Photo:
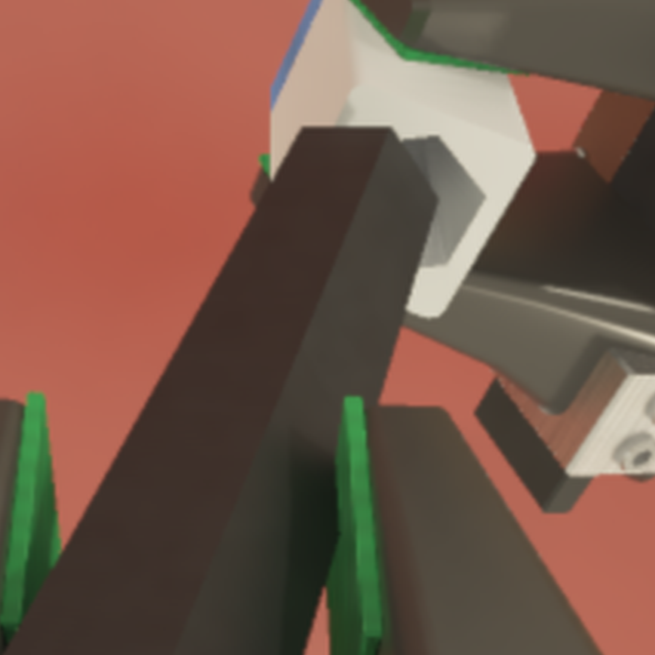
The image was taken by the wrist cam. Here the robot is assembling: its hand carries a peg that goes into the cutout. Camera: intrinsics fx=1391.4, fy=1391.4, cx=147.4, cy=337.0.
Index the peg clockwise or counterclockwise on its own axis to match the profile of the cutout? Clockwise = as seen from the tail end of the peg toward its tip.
counterclockwise

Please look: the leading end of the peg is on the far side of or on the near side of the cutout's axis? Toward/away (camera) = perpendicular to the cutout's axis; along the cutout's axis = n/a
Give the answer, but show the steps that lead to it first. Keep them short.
Tip at (349, 198), cutout at (399, 207)
Gap along the axis ≈ 4.8 mm
Pushed straight in, it lands at (347, 174)
Its miss has a component of 39.8 px to the near side
Scale that way ≈ 8.77 px/mm
Offset = 39.8 / 8.77 = 4.5 mm
=> near side

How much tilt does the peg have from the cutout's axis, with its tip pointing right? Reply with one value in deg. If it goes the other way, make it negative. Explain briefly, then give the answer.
Tip at (349, 198)
50 mm back along its center line: (222, 494)
If it were straight, that would be at (387, 560)
The difference has a component of 152.3 px left
At about 14.95 px/mm, that's 152.3 / 14.95 = 10.2 mm
Its tail end leans asin(10.2 / 50) = 12° that way, so its tip points right
=> 12

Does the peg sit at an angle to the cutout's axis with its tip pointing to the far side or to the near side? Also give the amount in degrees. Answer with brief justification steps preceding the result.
Tip at (349, 198)
50 mm back along its center line: (222, 494)
If it were straight, that would be at (387, 560)
The difference has a component of 68.5 px to the near side
At about 11.21 px/mm, that's 68.5 / 11.21 = 6.1 mm
Its tail end leans asin(6.1 / 50) = 7° that way, so its tip points to the far side
=> far side, 7°

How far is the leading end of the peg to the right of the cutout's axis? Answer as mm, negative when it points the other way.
-4.6
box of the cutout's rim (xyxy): [317, 136, 481, 273]
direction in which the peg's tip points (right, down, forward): [0.29, -0.48, 0.83]
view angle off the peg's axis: 25°
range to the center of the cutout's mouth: 14.3 cm
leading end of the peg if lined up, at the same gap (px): (403, 231)
